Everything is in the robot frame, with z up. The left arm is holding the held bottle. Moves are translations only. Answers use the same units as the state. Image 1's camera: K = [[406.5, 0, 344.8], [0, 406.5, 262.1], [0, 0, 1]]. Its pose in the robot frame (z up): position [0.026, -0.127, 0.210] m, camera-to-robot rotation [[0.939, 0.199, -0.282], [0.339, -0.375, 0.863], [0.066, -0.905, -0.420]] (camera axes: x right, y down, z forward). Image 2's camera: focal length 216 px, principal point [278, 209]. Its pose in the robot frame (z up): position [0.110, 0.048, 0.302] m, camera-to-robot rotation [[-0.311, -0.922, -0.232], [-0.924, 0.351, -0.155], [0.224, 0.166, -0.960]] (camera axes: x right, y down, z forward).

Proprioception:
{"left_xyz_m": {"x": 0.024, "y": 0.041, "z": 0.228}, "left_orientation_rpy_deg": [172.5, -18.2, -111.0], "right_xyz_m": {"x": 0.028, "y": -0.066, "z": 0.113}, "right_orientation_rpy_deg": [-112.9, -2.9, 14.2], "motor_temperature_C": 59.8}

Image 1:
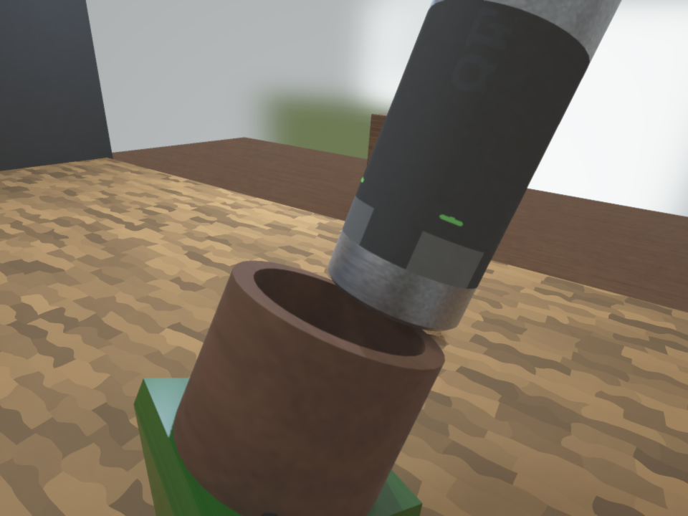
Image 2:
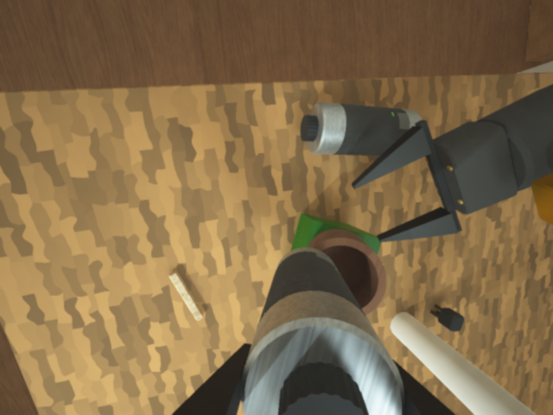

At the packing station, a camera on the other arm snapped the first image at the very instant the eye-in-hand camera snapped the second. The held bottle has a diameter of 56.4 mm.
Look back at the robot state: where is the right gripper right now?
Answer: {"x": 0.028, "y": -0.066, "z": 0.113}
